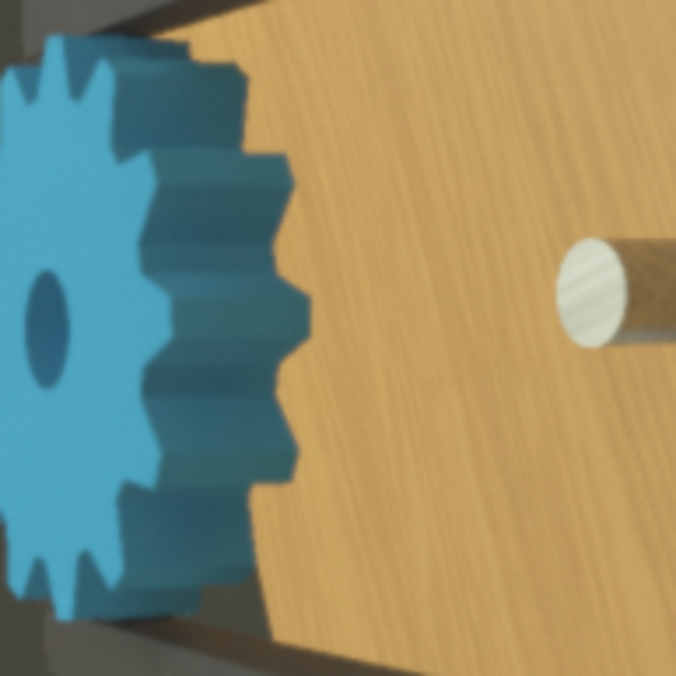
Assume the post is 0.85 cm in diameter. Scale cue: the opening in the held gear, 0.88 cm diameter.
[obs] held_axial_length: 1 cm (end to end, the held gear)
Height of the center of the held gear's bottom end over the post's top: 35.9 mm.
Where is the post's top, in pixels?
(590,293)
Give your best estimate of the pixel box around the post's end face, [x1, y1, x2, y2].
[556, 238, 625, 346]
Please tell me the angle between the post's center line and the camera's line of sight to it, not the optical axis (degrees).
53
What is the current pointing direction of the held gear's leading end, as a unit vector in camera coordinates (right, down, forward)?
[0.96, -0.02, 0.29]
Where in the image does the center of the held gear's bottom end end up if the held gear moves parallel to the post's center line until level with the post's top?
(583,317)
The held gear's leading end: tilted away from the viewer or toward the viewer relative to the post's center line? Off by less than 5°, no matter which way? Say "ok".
ok
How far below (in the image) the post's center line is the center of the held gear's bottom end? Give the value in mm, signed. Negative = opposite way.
2
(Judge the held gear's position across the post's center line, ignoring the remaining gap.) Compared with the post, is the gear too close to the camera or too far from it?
Too far
